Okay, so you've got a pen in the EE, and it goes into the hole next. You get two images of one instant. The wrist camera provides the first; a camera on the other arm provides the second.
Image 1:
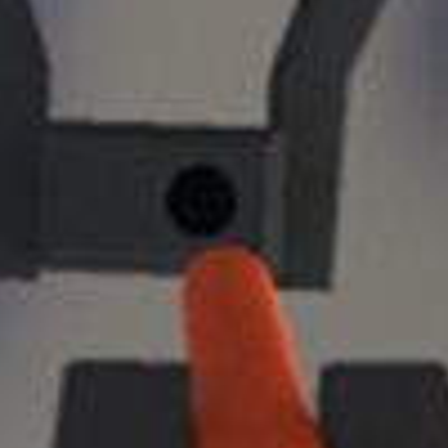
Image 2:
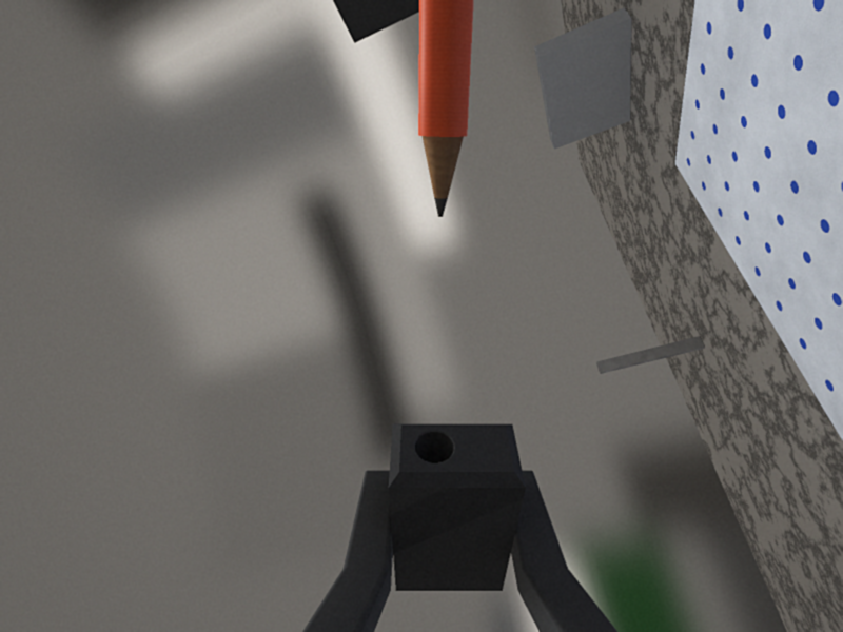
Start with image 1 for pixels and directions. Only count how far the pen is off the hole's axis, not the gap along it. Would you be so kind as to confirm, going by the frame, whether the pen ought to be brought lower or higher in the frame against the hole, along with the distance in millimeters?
Higher, 7.8 mm
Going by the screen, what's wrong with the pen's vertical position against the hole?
It's low
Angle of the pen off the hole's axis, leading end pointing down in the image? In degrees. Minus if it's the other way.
-12
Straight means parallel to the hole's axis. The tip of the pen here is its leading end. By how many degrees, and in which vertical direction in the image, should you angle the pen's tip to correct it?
12° down
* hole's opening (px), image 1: (200, 199)
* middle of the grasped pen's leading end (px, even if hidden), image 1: (221, 263)
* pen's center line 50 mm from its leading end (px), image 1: (251, 419)
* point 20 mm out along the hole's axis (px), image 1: (209, 191)
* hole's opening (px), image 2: (434, 446)
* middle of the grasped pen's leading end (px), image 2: (440, 216)
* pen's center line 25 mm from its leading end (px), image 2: (445, 48)
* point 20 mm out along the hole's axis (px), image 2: (436, 381)
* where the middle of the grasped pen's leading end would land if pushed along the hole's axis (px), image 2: (435, 419)
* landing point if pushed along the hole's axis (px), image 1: (196, 270)
